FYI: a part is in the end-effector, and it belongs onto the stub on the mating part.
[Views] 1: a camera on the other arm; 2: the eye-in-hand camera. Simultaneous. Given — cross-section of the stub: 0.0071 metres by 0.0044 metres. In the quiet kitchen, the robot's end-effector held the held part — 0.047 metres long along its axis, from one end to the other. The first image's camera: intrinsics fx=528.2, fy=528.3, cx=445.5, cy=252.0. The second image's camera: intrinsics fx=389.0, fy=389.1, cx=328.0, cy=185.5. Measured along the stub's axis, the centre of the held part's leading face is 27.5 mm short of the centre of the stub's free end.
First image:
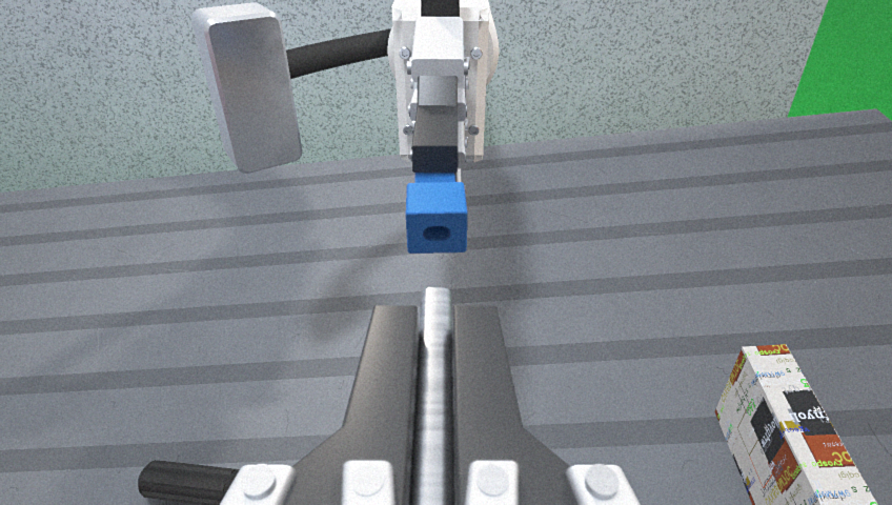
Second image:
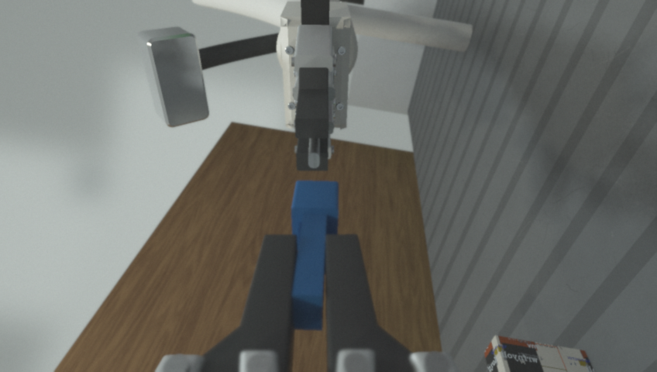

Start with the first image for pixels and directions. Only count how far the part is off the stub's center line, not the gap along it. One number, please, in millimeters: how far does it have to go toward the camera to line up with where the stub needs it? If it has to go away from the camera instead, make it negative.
+1.8 mm
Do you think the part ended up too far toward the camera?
No
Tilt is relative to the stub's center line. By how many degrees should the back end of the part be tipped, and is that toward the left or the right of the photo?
2°, toward the right.
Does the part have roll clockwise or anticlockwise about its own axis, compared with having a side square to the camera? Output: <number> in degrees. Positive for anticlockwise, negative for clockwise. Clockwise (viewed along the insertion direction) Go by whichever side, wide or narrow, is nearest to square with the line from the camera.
+1
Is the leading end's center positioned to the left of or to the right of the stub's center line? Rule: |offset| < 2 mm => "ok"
ok
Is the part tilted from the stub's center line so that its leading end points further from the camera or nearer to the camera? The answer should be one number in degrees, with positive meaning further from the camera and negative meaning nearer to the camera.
+2
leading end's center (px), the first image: (436, 233)
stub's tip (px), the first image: (436, 295)
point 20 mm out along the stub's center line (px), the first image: (437, 244)
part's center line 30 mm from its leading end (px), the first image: (434, 178)
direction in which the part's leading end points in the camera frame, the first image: [0.04, 0.62, -0.79]
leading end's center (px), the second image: (317, 201)
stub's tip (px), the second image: (313, 160)
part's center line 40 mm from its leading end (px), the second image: (309, 291)
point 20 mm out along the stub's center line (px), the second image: (312, 189)
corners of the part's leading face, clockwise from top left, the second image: (296, 179), (338, 180), (337, 221), (297, 220)
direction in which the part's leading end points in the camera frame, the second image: [0.02, -0.53, 0.85]
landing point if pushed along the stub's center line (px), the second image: (318, 160)
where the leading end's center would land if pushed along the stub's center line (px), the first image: (435, 301)
